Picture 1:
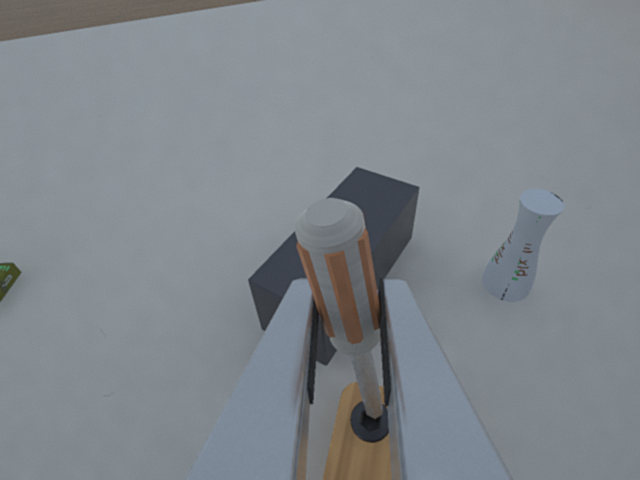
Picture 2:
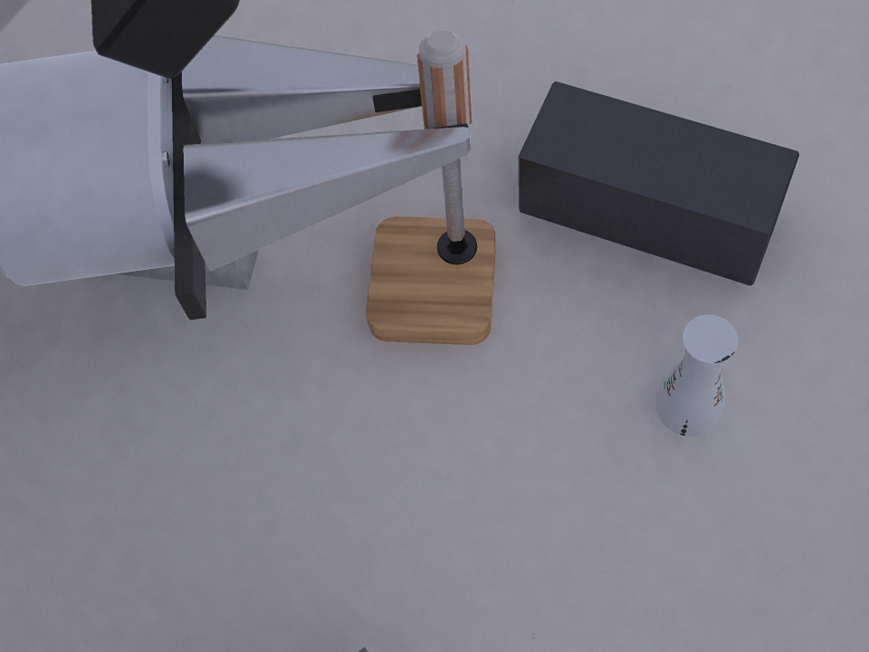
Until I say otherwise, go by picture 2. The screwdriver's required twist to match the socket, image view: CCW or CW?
CW
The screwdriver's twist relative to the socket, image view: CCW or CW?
CCW
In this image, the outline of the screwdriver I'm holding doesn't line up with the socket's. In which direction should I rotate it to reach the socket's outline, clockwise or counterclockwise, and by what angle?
Clockwise, 11.2°.
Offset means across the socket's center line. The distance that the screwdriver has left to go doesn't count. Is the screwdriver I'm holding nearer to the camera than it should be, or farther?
It's nearer than it should be.
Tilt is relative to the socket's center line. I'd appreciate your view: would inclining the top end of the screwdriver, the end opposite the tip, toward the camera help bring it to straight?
Yes
